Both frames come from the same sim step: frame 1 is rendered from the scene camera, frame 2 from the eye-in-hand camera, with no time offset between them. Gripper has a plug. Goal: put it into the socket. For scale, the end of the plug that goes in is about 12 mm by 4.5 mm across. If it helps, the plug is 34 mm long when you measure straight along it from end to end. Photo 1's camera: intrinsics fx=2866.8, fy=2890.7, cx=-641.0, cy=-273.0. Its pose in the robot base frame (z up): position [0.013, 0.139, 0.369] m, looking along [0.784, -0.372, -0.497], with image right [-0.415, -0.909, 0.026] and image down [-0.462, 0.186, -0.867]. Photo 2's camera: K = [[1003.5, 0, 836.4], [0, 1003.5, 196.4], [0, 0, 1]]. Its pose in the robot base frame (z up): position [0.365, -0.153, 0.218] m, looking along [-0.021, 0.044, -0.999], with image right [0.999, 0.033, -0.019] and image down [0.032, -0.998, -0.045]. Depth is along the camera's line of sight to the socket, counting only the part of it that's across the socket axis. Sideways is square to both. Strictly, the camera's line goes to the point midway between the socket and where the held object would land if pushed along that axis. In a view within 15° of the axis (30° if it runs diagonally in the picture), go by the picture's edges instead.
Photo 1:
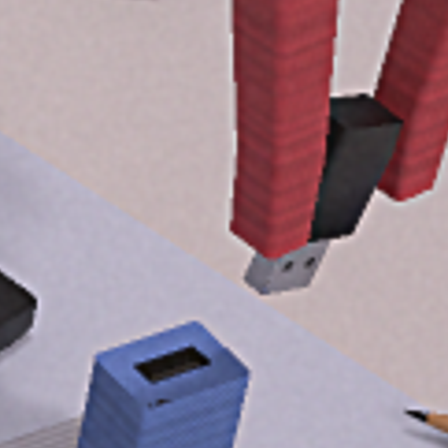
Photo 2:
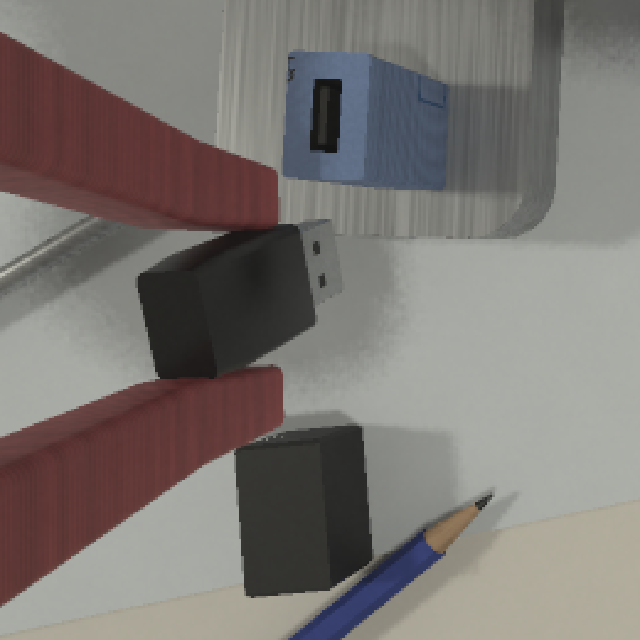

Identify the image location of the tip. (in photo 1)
(275,283)

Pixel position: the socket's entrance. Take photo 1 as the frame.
(172,364)

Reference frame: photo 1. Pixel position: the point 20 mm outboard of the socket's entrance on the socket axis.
(193,268)

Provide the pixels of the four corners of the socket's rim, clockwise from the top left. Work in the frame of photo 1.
(132,365), (193,344), (212,363), (151,384)

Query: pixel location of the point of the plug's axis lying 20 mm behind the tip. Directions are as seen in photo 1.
(323,184)

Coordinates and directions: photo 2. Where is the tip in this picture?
(325,255)

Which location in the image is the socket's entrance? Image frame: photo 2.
(325,115)

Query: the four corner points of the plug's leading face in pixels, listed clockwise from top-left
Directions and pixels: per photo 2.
(305,220), (332,218), (345,290), (318,292)

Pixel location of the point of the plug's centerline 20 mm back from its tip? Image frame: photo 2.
(247,292)

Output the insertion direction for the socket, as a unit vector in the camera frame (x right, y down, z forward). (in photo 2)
[0.02, 0.05, 1.00]

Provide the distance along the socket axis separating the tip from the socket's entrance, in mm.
6

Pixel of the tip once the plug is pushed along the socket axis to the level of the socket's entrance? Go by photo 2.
(343,255)

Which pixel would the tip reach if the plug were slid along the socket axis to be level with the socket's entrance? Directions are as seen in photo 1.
(268,310)

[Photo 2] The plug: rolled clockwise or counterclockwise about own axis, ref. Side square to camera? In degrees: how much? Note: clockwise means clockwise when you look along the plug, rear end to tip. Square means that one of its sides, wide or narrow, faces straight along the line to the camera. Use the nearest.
21 degrees clockwise

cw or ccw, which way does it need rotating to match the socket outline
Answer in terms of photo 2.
cw

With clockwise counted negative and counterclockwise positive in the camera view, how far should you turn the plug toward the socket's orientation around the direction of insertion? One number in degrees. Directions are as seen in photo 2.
-5°

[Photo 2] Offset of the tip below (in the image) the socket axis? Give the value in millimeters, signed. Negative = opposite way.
23

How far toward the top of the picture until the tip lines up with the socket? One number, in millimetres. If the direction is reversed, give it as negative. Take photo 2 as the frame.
23

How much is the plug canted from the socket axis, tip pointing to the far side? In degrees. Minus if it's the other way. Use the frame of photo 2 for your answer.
0

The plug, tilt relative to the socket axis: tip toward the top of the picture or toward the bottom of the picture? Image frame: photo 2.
Up

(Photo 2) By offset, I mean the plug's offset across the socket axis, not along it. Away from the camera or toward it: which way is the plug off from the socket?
toward

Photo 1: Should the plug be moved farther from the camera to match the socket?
No

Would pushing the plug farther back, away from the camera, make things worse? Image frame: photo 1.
Yes
